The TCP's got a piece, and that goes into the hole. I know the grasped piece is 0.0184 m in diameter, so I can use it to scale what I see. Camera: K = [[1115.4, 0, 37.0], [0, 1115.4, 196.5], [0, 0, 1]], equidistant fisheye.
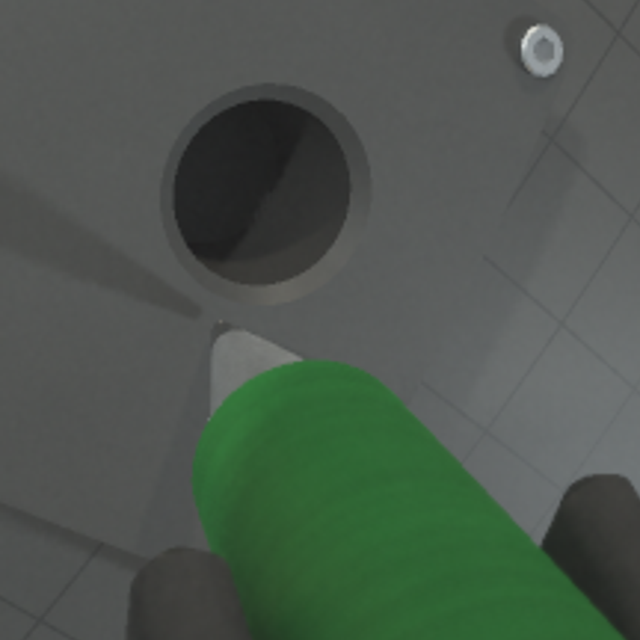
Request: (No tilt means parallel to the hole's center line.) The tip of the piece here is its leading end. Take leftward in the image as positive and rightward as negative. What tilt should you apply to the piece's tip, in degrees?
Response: 6°

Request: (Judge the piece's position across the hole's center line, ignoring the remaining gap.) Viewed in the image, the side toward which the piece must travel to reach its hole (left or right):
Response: Right

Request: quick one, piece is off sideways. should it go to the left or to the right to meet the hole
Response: to the right

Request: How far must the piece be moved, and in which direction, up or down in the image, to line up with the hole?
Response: 15.1 mm up
